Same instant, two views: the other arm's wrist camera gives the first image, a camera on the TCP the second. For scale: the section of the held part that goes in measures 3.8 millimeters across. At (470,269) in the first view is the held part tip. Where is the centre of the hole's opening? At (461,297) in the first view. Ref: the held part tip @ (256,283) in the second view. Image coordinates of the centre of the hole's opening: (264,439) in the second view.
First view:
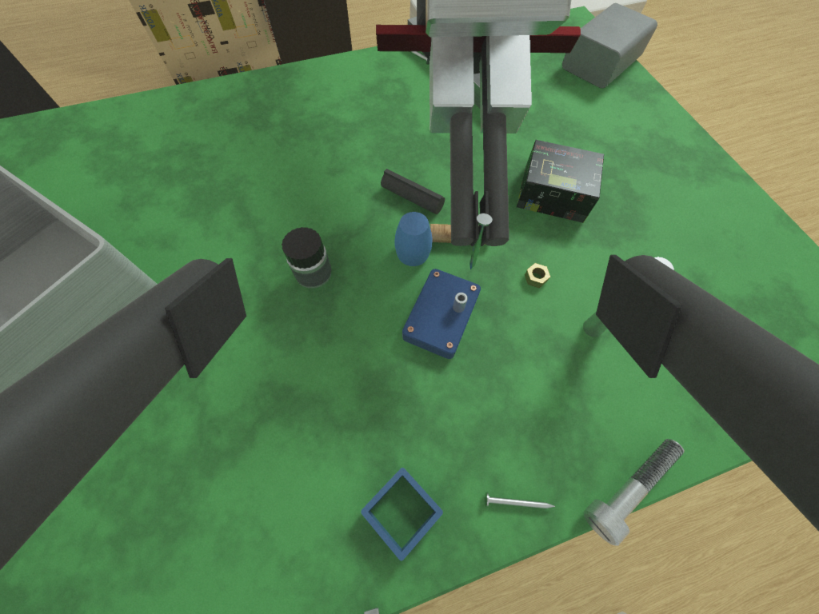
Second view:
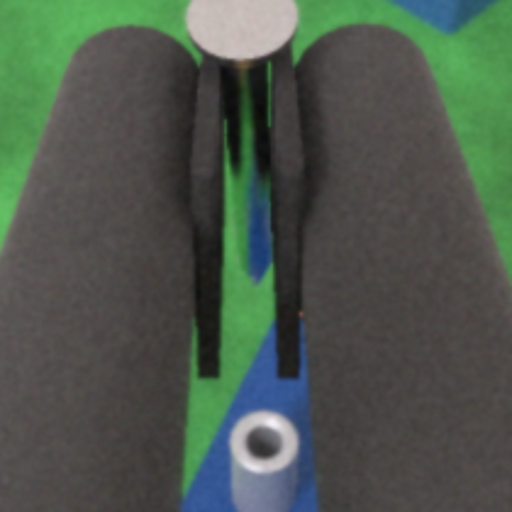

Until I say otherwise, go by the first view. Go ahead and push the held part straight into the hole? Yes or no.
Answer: No. Tilt the held part's rear end 8 deg to the near side, pivoting on its tip. Move the held part 1 mm left and 1 mm to the near side. Then slide it straight in.
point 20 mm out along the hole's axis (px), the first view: (465,283)
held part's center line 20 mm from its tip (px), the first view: (476,247)
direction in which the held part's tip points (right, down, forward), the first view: [-0.04, 0.56, 0.83]
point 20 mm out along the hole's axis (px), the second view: (265,356)
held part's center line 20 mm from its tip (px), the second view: (250,179)
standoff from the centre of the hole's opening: 36 mm
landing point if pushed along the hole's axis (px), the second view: (255,447)
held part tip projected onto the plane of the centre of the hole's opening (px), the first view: (463,296)
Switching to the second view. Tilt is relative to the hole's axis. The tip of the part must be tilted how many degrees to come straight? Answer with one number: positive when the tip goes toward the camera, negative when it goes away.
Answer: +8°
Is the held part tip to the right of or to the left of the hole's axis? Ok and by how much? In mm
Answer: left, 1 mm
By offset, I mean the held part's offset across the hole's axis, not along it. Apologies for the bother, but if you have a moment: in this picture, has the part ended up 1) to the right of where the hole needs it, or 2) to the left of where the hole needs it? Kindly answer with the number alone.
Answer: 2
